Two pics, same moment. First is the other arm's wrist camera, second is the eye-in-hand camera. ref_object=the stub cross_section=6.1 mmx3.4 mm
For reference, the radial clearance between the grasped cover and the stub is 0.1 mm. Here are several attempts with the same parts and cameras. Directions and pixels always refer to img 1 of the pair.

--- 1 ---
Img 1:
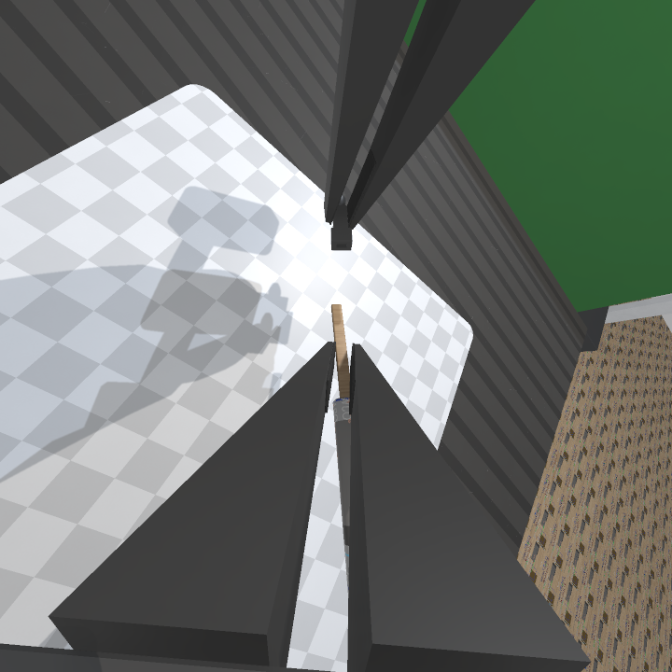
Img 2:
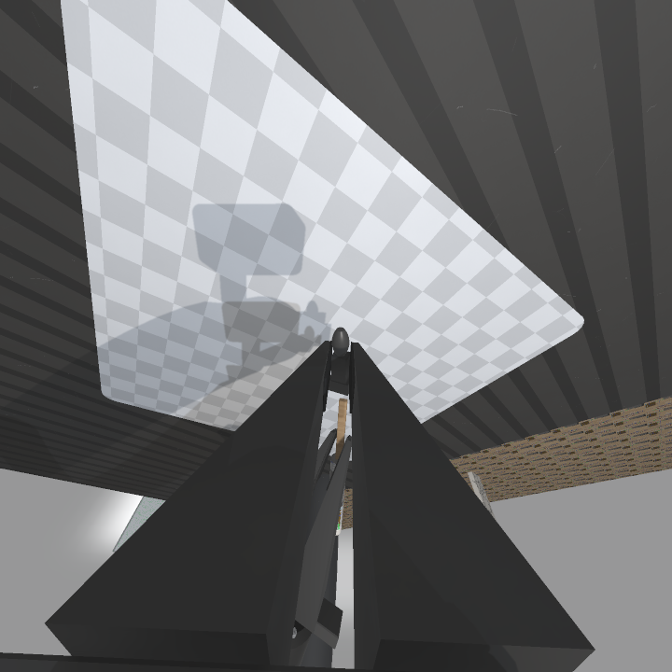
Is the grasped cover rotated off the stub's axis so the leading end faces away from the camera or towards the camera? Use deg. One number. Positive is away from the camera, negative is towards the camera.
14
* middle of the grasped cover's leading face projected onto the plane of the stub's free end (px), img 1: [346, 279]
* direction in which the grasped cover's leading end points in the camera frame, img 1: [0.06, 0.96, -0.27]

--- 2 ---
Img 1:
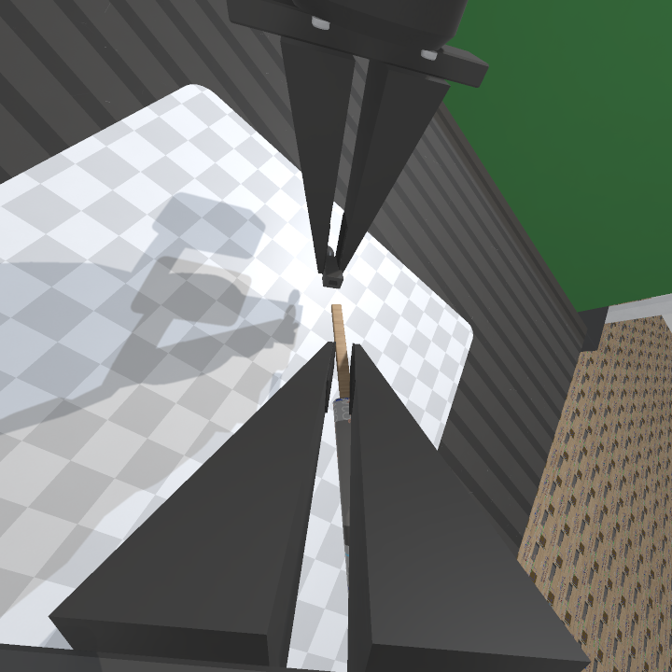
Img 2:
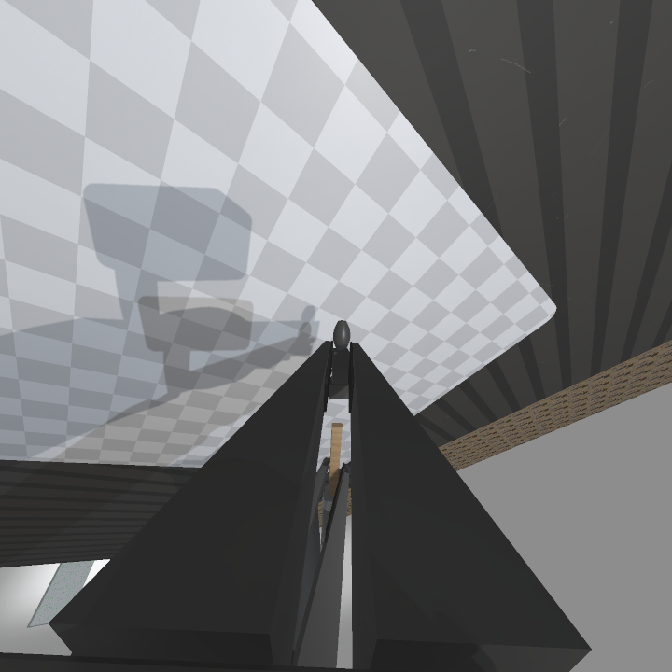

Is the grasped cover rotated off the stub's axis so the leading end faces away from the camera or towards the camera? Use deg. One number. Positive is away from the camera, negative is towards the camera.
-7
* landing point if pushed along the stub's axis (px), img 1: [336, 307]
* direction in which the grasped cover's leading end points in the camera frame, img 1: [0.15, 0.78, -0.60]

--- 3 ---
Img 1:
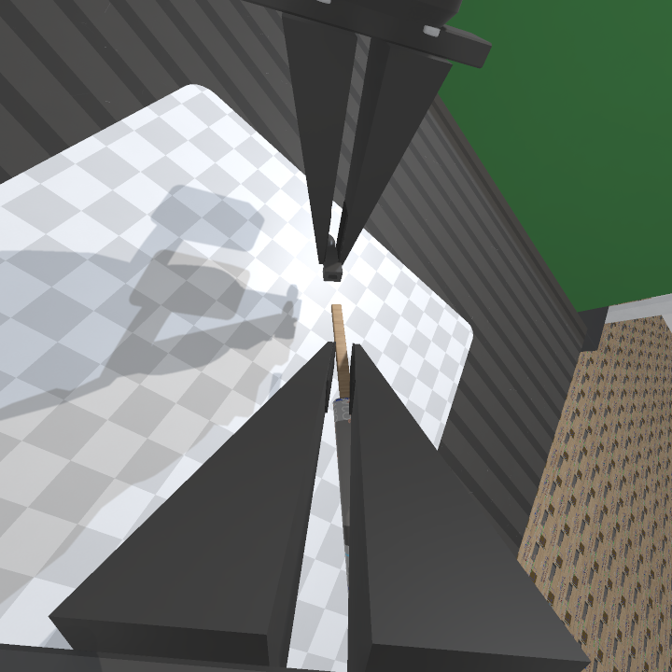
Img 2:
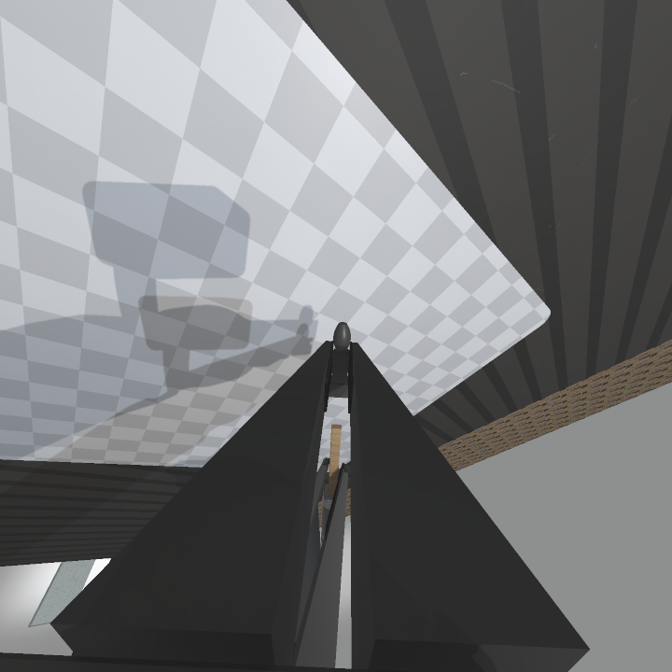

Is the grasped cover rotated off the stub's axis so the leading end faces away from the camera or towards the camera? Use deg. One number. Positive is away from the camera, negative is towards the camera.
0
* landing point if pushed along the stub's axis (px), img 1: [336, 305]
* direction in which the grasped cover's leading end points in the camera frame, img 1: [0.11, 0.86, -0.50]

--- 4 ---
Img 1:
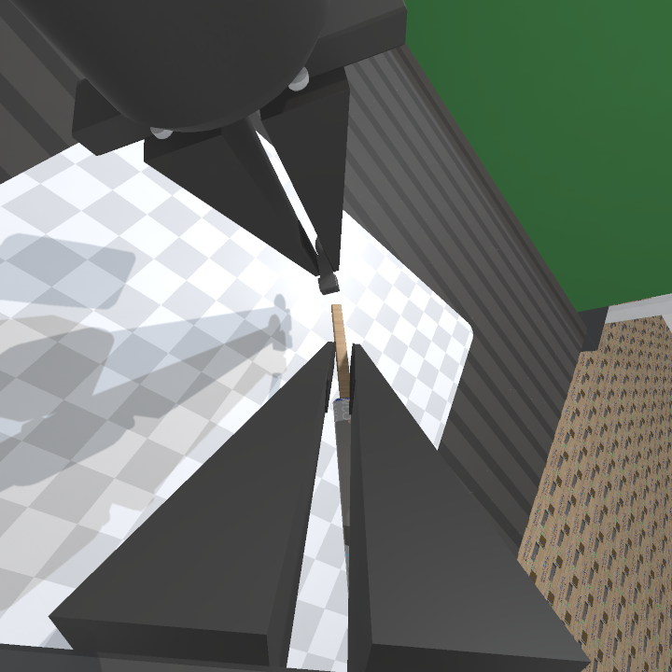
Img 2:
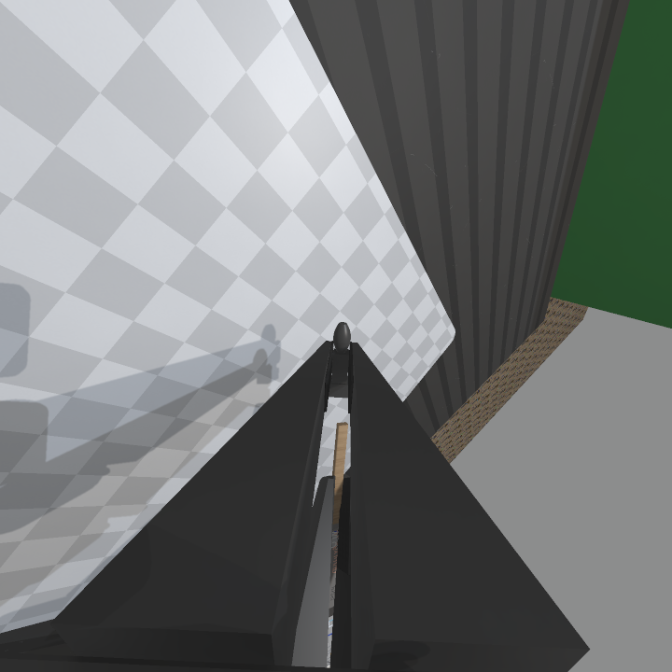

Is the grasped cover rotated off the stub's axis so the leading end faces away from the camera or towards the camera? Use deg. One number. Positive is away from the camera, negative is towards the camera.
17
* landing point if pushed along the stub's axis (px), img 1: [331, 310]
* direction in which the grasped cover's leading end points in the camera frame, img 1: [0.19, 0.96, -0.22]

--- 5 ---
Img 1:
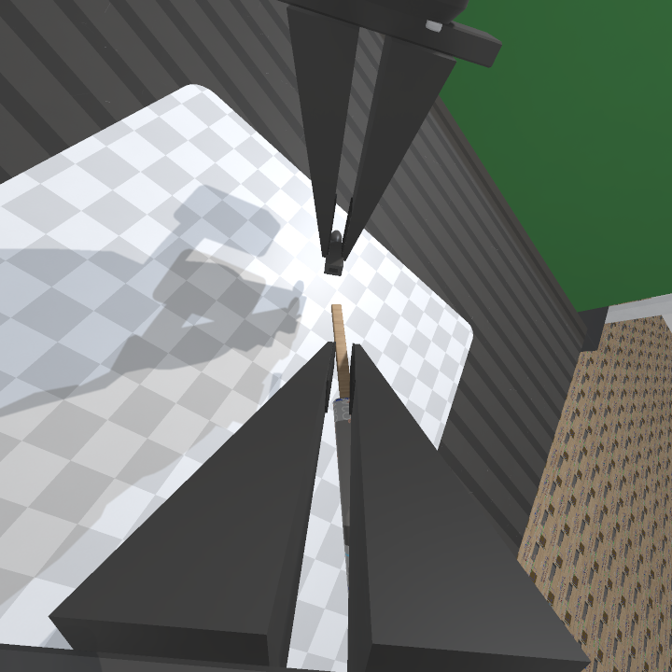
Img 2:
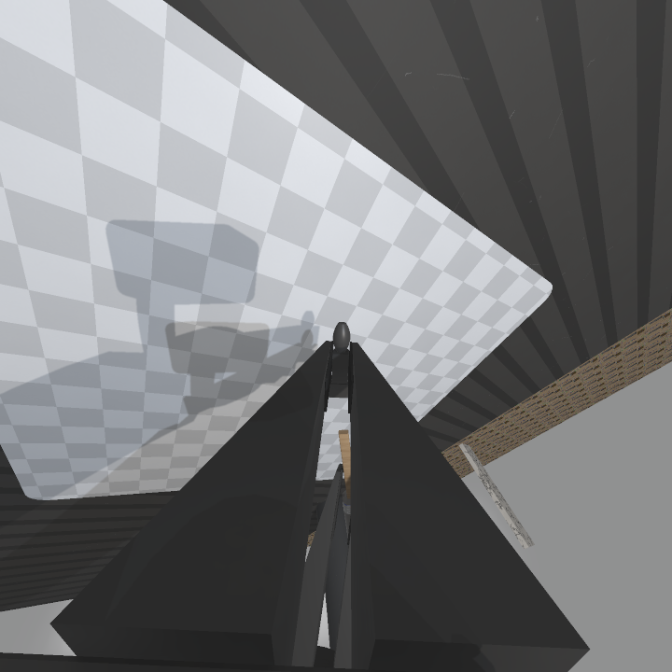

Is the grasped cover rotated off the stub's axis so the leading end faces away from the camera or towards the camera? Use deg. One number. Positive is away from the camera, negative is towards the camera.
-2
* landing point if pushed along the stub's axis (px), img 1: [337, 304]
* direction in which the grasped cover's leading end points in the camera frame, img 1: [-0.03, 0.85, -0.53]

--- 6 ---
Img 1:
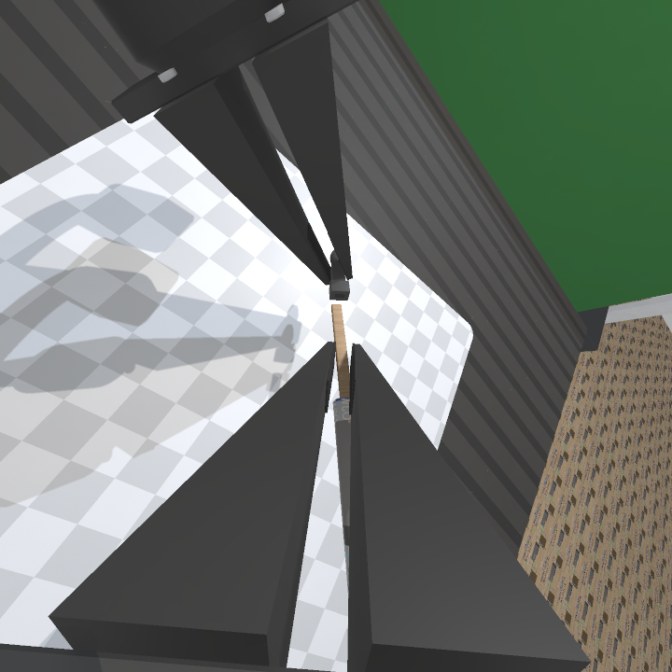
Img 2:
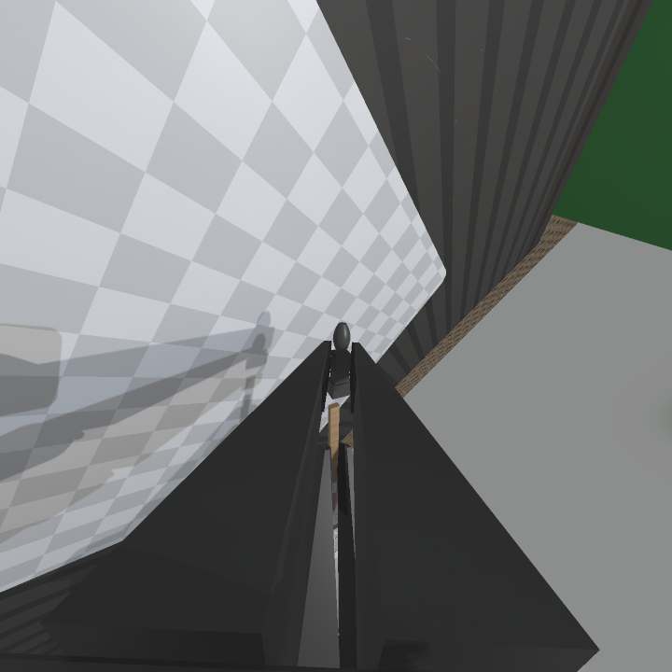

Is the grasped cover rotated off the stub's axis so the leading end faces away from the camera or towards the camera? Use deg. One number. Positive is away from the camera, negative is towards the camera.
0
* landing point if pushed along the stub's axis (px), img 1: [340, 305]
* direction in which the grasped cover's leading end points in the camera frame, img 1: [0.08, 0.86, -0.51]
